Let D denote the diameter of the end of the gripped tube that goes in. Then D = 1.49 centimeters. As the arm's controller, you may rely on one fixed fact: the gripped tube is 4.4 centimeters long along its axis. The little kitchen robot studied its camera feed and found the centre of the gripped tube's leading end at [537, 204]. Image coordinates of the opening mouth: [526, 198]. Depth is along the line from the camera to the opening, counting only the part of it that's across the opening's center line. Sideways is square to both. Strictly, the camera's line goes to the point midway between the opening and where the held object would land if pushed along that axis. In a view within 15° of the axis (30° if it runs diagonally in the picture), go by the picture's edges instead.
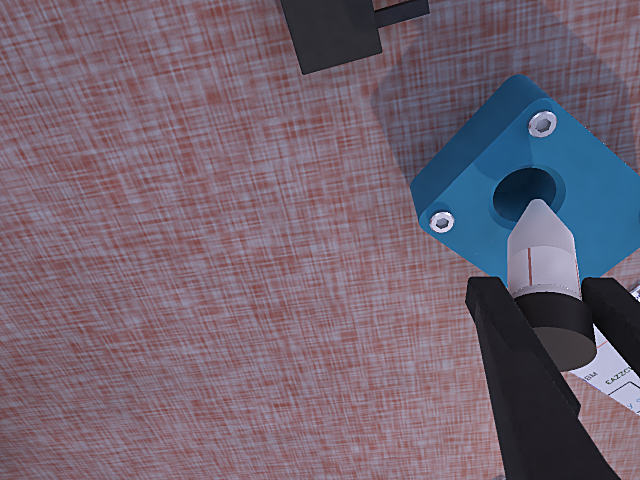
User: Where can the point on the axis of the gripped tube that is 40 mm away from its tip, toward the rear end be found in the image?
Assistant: [546, 336]
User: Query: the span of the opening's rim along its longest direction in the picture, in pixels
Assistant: 67 px
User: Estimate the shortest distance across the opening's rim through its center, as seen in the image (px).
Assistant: 51 px
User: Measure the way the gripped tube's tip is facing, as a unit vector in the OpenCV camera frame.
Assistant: [0.22, -0.74, 0.63]
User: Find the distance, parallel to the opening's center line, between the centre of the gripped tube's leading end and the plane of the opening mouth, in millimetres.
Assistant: 2.4 mm
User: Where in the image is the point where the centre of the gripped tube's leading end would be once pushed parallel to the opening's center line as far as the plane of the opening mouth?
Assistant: [534, 199]
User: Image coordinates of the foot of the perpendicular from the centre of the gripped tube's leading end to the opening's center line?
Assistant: [529, 203]
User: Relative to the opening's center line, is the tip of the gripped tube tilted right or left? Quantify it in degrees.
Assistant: Right, 19°
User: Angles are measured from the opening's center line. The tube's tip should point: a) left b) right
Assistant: a
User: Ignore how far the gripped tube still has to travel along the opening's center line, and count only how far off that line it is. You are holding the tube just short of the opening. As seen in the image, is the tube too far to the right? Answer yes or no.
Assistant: Yes
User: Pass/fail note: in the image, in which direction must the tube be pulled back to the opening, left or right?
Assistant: Left
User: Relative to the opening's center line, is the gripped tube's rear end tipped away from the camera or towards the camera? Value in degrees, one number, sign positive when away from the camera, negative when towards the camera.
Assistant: 5
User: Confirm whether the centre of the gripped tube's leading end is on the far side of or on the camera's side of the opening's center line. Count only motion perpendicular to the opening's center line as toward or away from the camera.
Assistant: Far side
